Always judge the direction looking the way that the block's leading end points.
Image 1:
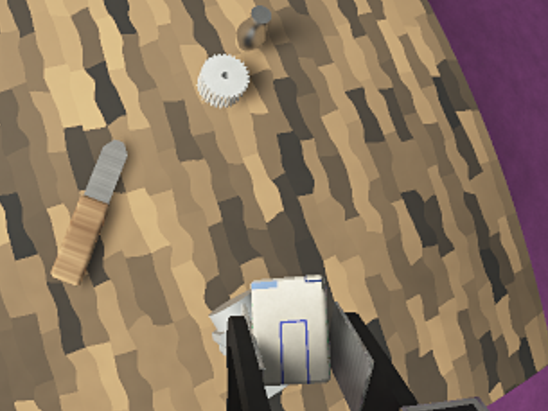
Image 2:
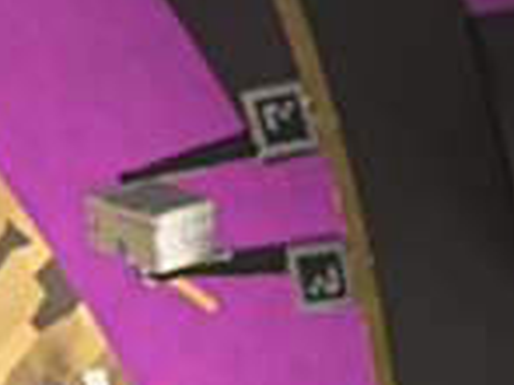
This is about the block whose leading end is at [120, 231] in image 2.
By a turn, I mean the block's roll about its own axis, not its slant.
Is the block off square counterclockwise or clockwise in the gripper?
counterclockwise
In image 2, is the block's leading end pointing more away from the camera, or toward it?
toward
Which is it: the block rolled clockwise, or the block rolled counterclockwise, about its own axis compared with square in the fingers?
counterclockwise
